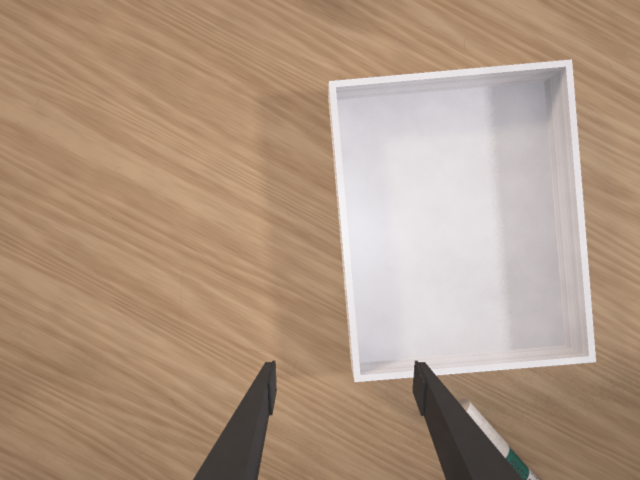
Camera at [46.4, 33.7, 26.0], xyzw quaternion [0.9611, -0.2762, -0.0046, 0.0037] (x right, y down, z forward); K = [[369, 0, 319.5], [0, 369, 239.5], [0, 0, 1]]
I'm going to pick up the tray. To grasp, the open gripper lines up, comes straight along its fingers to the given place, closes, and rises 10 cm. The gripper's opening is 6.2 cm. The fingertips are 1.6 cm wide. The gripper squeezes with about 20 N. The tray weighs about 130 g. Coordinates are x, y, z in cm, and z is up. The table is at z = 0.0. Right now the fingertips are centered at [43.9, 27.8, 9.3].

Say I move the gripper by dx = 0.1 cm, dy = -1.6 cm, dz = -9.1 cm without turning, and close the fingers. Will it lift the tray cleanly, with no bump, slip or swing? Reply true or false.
false
